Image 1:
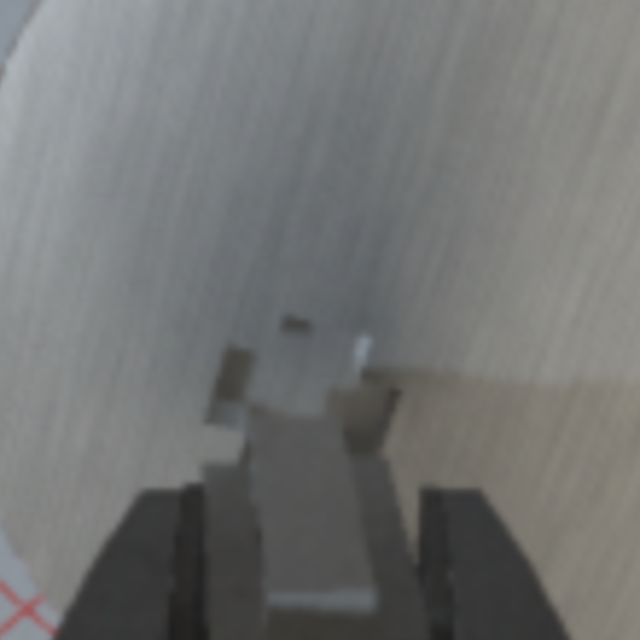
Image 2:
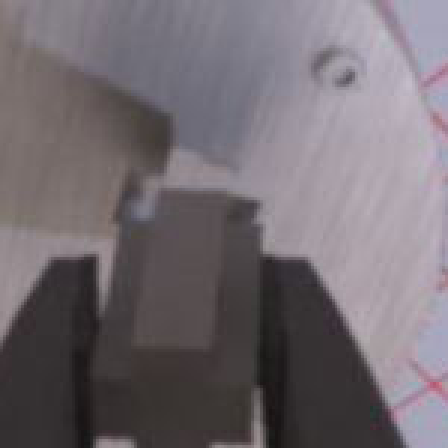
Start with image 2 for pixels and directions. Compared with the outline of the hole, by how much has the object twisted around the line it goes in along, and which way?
Anticlockwise, 16°.
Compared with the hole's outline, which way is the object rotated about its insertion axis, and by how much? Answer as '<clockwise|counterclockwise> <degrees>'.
counterclockwise 16
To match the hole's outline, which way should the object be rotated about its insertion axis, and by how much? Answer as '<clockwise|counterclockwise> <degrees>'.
clockwise 16
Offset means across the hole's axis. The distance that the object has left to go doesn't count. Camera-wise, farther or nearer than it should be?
Nearer
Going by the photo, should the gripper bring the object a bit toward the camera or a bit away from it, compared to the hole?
A bit away from the camera, 3 mm.
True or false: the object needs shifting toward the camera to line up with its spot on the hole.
False
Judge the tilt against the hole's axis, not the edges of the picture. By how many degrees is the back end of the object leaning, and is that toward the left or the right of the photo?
4°, toward the left.
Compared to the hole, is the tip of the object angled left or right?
Right.
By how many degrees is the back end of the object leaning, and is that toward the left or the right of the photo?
4°, toward the left.
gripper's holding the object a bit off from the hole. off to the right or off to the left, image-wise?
to the right
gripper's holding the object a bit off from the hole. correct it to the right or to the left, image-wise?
to the left
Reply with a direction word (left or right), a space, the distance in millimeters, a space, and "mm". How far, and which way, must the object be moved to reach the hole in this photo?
left 1 mm
